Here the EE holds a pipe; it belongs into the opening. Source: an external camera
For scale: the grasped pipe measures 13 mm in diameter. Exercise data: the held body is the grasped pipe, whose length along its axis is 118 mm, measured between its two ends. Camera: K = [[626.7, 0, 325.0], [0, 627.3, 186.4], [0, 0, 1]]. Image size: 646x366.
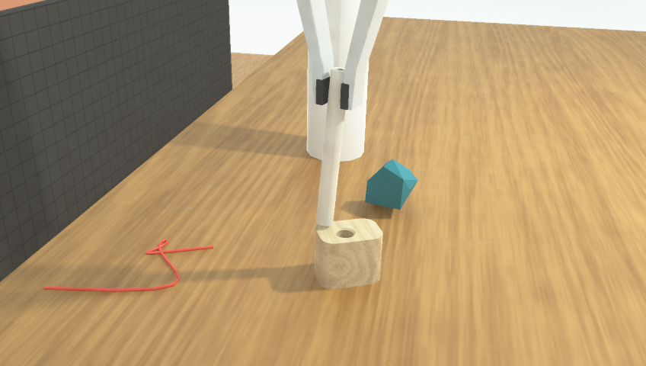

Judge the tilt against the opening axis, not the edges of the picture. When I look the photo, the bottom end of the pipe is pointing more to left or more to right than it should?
left
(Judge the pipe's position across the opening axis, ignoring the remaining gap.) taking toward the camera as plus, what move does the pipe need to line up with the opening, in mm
+9 mm
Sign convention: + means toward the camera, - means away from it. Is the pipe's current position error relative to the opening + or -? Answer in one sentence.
The error is -.
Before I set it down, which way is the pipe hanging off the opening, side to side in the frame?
Left
